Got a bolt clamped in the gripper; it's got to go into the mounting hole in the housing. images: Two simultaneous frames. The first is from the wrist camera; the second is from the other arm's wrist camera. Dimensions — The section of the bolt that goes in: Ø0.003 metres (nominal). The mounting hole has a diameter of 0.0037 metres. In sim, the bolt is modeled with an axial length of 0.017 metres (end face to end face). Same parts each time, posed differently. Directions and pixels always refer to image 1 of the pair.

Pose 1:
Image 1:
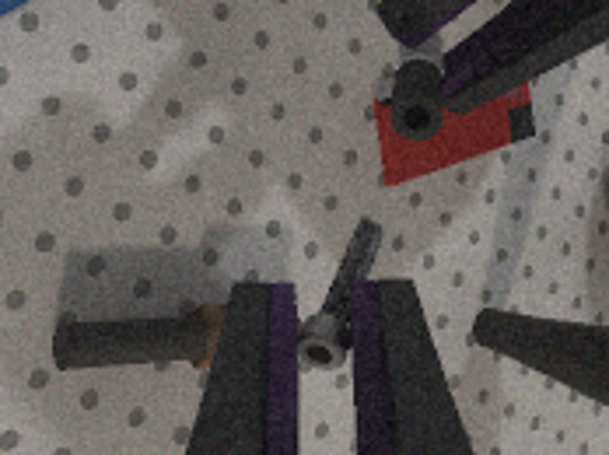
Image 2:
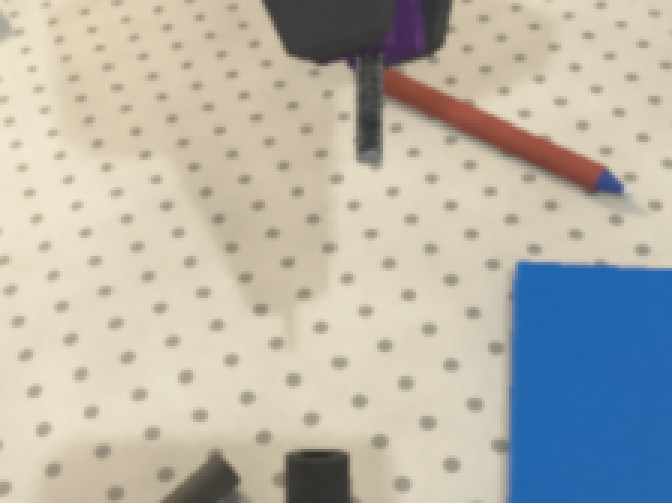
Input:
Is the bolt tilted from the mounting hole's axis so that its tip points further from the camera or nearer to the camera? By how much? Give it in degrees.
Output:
Nearer, 7°
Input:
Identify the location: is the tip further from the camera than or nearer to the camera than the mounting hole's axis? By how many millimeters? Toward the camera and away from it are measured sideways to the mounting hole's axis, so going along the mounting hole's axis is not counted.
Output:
Nearer, 4.1 mm
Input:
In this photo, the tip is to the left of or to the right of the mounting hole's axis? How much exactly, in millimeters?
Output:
Left, 4.4 mm
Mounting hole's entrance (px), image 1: (416, 118)

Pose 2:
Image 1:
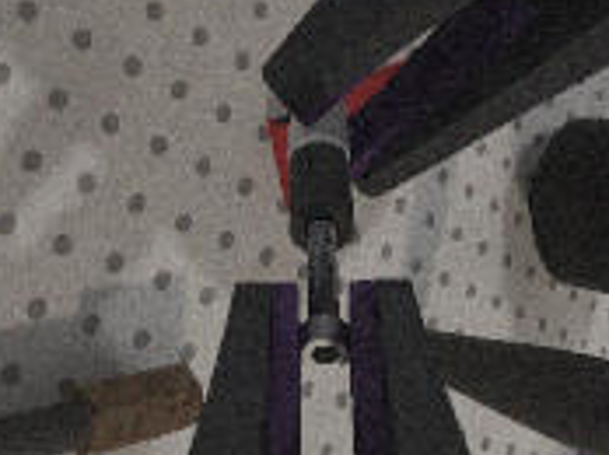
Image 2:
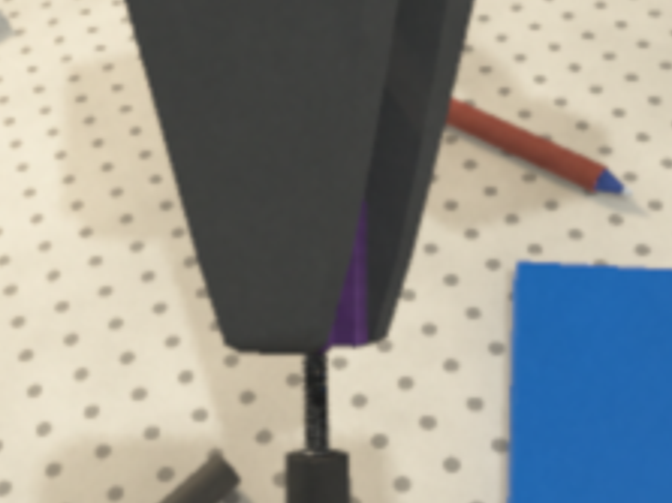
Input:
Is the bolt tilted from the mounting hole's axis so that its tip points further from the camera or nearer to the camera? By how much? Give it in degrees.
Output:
0°
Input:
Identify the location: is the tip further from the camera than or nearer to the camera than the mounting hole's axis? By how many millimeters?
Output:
0.0 mm
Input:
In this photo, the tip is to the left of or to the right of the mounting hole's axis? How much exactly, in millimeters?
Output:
0.0 mm
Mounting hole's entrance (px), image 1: (321, 229)

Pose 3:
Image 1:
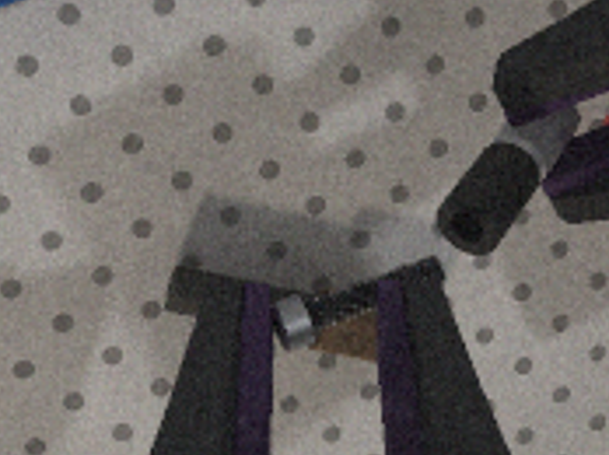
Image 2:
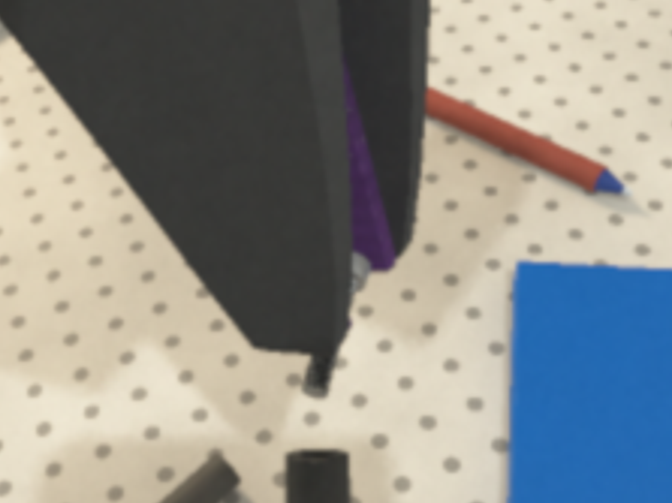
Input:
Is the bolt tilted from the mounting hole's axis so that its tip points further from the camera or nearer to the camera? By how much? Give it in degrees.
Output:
Nearer, 17°
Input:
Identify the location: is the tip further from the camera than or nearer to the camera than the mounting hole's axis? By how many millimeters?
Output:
0.0 mm
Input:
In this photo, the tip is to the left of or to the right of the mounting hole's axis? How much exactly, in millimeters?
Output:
Right, 0.2 mm
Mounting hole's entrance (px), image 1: (466, 227)

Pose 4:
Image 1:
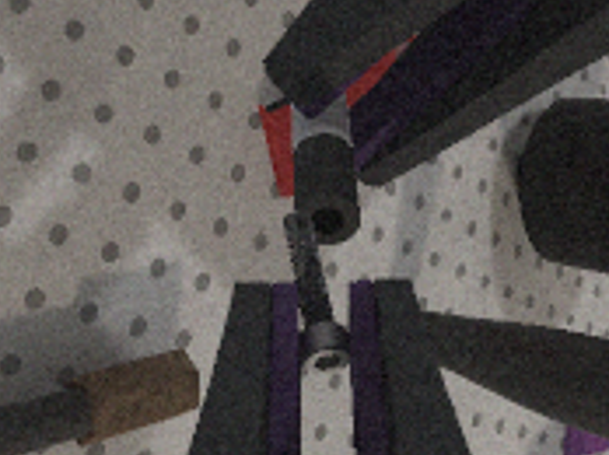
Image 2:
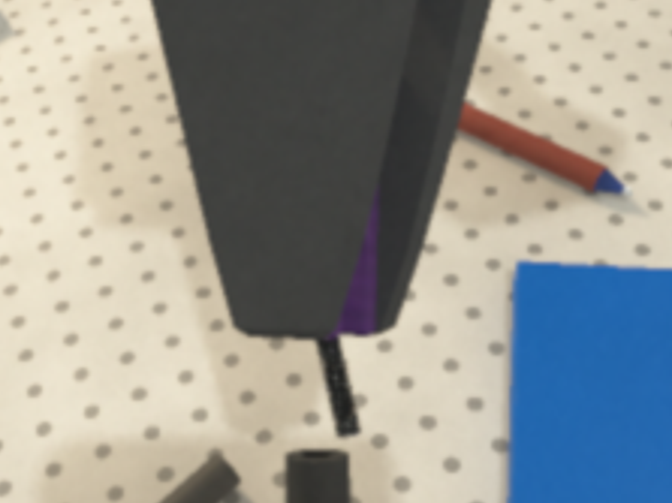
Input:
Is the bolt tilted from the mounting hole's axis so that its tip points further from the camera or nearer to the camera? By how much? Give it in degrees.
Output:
Nearer, 9°
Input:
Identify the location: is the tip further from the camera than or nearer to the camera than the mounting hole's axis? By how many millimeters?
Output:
Nearer, 2.1 mm
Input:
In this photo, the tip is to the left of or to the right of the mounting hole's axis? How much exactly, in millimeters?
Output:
Left, 3.2 mm
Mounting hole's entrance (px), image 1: (328, 221)

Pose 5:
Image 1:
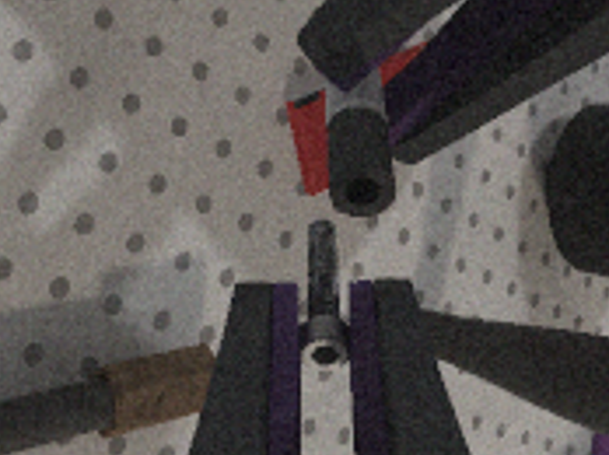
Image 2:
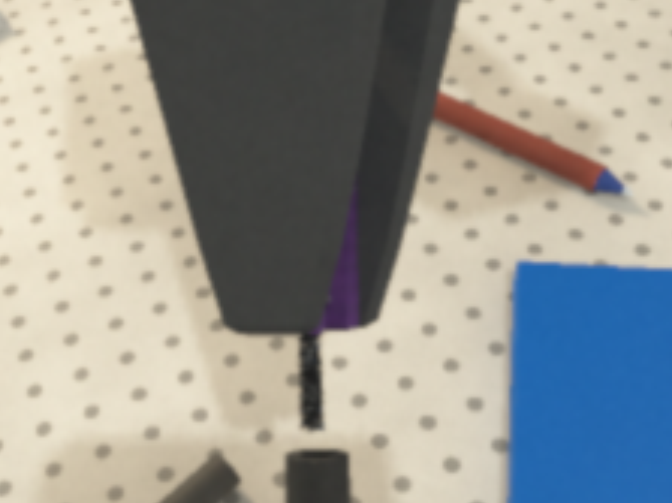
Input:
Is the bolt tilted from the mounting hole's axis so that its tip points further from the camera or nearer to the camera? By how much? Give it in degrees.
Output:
Nearer, 1°
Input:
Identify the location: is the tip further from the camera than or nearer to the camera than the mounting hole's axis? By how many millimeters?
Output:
Further, 3.2 mm
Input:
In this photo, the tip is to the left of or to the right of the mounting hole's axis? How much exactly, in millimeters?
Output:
Left, 4.4 mm
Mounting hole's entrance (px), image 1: (362, 191)

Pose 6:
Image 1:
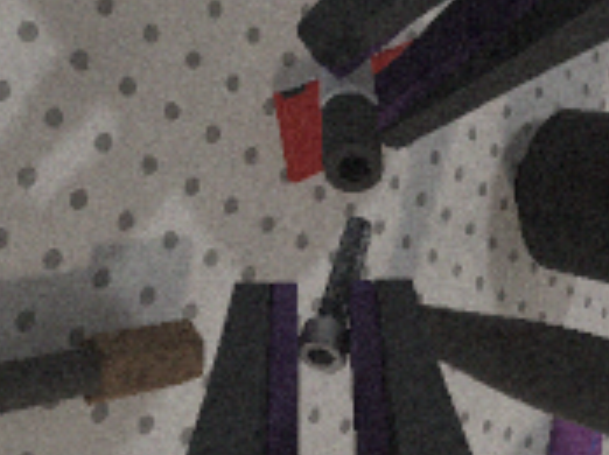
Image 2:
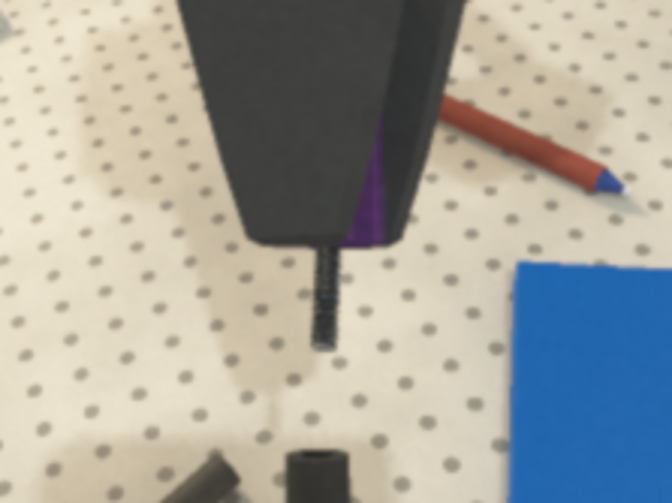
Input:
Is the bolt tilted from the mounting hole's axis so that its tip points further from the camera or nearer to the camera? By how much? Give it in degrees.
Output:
Nearer, 4°
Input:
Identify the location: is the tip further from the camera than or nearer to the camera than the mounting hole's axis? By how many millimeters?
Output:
Nearer, 1.1 mm
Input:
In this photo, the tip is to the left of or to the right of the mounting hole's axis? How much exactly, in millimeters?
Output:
Right, 0.2 mm
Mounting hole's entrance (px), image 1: (353, 168)
